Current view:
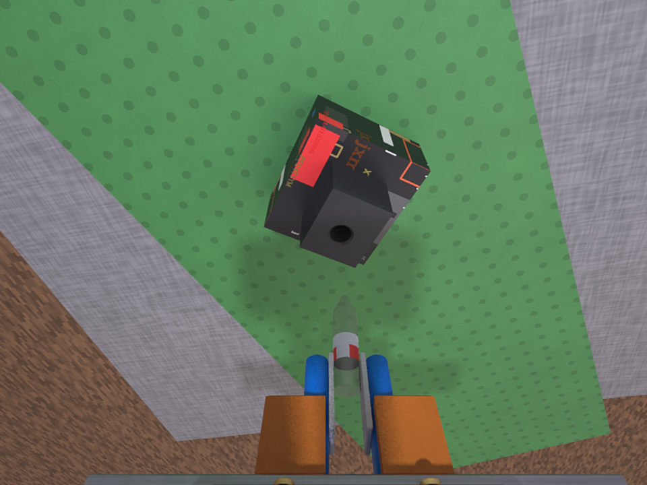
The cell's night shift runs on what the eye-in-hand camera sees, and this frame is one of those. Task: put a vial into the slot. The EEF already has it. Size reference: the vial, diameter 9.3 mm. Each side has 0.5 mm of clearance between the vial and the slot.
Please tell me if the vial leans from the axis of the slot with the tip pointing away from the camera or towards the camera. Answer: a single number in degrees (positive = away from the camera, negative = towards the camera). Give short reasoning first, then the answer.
If it were straight, the vial would be seen about 45° from end-on
It's seen about 51° from end-on
Its back end leans 51 - 45 = 6° away from the camera, so its tip points towards the camera
So: -6
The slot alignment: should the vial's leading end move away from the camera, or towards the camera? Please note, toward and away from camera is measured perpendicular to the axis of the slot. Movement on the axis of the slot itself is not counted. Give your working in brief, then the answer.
Tip at [344, 296], slot at [340, 235]
Gap along the axis ≈ 37.9 mm
Pushed straight in, it lands at [341, 240]
Its miss has a component of 4.9 px away from the camera
Scale that way ≈ 1.67 px/mm
Offset = 4.9 / 1.67 = 2.9 mm
So: Towards
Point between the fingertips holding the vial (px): [346, 365]
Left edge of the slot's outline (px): [329, 235]
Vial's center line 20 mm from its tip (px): [345, 339]
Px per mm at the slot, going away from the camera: 1.7
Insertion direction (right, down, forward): [0.00, -0.60, 0.80]
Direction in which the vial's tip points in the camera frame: [0.01, -0.69, 0.73]
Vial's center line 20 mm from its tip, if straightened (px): [346, 335]
